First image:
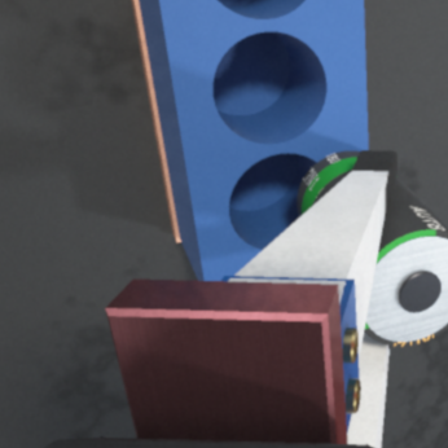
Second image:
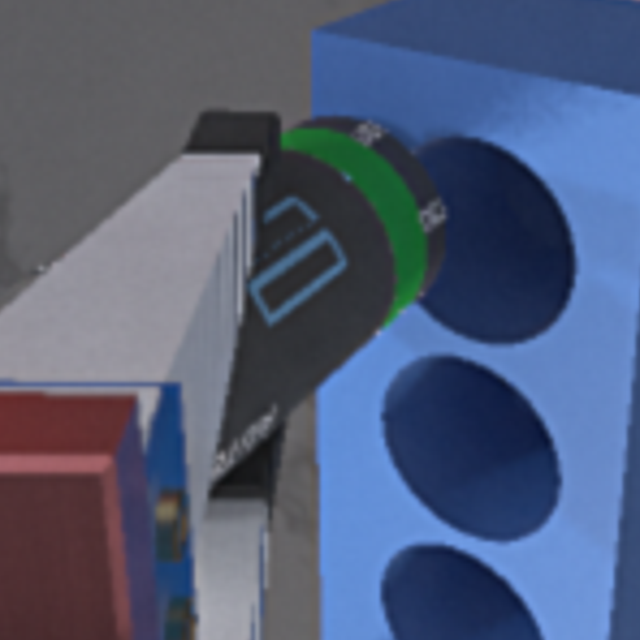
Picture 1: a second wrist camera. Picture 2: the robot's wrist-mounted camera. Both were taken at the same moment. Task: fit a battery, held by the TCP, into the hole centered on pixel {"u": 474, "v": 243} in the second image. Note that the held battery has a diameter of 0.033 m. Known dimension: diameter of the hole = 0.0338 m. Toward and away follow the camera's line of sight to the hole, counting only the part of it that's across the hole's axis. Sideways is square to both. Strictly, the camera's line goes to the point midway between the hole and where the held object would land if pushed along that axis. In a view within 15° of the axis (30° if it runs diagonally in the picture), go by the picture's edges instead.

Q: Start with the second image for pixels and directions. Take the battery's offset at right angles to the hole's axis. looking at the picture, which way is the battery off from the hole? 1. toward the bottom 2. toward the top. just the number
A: 2

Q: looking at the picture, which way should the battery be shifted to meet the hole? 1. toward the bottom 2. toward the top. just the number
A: 1

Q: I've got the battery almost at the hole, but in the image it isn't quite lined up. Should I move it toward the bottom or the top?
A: bottom

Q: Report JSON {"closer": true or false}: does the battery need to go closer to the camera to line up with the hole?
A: {"closer": true}

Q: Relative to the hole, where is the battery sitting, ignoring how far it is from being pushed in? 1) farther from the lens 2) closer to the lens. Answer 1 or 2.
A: 1

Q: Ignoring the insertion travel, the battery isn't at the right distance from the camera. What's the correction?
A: Bring it closer to the camera.

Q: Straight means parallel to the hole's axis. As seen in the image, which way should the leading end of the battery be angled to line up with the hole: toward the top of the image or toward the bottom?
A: bottom

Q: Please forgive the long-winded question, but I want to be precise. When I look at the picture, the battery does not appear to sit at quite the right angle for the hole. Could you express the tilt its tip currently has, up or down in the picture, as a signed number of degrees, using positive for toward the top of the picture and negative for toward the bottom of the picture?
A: +4°

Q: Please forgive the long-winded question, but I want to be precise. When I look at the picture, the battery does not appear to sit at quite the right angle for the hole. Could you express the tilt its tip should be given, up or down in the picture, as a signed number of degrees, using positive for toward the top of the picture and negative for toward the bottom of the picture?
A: -4°

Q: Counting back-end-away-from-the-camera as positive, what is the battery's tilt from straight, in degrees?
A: -5 degrees

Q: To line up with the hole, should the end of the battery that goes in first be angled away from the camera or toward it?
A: toward
